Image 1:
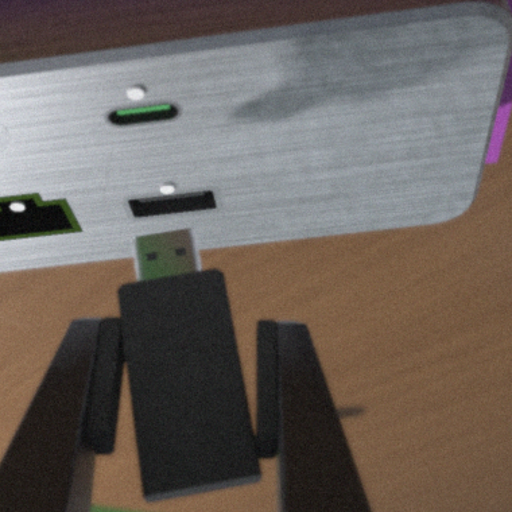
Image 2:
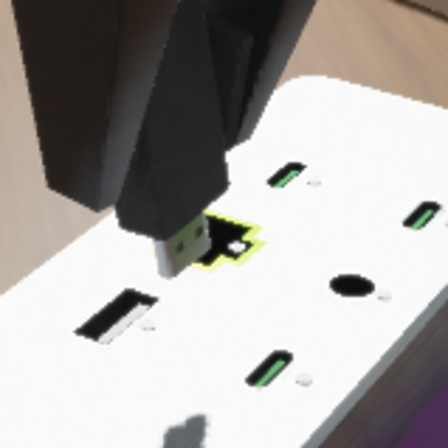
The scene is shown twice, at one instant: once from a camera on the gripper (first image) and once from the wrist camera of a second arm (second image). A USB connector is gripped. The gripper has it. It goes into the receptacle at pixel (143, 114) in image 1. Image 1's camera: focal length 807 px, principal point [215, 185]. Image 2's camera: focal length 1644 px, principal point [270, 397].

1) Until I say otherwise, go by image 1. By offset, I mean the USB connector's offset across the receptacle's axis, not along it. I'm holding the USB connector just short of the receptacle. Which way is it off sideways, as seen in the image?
Right.

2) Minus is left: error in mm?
2.4 mm

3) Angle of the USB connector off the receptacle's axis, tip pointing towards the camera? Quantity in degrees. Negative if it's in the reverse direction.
7

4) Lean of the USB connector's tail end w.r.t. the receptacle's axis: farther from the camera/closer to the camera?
Farther

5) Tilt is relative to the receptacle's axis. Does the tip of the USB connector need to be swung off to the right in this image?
Yes.

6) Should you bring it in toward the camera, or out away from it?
In toward the camera

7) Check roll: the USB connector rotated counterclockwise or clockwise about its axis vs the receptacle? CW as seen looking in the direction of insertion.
Clockwise

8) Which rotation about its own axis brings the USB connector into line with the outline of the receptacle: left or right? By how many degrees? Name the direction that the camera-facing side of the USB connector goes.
Left, 6 degrees

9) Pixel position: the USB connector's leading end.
[163, 234]

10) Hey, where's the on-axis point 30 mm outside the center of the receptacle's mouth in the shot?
[142, 337]

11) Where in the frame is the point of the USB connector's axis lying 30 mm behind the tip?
[201, 475]

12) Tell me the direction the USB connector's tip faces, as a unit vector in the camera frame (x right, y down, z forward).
[-0.17, -0.88, 0.45]

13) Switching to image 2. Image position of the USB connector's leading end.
[185, 262]

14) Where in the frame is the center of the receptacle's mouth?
[269, 368]

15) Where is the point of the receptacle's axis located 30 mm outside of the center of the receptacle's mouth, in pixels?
[286, 134]

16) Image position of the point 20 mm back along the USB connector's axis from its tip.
[157, 105]

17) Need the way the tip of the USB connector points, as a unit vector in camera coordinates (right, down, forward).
[0.12, 0.79, 0.60]

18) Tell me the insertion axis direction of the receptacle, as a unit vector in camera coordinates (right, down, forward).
[-0.06, 0.81, 0.58]

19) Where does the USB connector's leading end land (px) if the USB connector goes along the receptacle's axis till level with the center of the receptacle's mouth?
[182, 339]

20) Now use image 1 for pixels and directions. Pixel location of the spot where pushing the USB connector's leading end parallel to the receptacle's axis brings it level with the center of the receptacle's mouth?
[162, 167]

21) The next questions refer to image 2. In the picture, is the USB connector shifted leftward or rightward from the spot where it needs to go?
It's shifted leftward.

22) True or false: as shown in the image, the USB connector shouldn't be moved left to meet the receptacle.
True
